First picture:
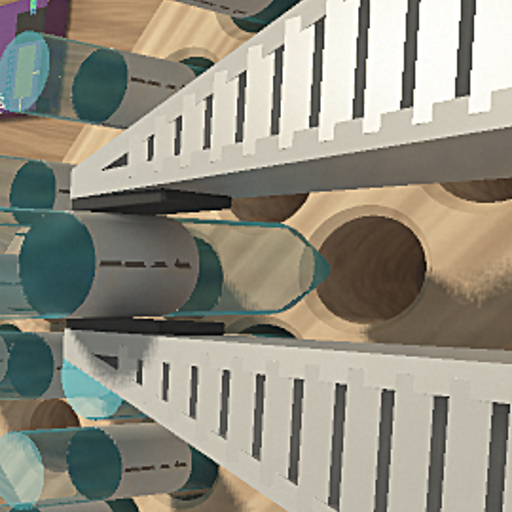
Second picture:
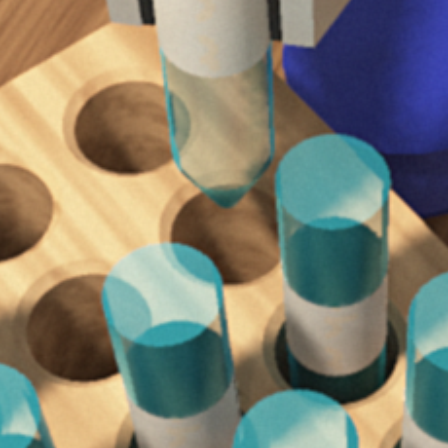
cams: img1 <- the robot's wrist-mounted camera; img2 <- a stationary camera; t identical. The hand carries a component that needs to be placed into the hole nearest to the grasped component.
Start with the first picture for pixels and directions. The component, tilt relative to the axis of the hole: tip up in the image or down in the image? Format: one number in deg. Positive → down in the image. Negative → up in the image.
-2
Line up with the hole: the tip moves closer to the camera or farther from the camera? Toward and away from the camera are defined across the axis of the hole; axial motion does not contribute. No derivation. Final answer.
Closer
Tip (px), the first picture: (320, 269)
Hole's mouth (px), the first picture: (360, 269)
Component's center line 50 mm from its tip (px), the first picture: (93, 265)
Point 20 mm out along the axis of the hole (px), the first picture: (285, 264)
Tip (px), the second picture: (227, 198)
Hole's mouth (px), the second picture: (230, 228)
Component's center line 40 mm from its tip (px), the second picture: (214, 22)
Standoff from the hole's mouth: 9.5 mm
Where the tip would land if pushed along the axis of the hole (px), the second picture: (231, 233)
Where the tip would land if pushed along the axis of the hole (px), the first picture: (354, 271)
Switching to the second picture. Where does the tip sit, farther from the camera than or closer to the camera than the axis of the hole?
Closer
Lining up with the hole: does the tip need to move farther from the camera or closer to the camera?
Farther
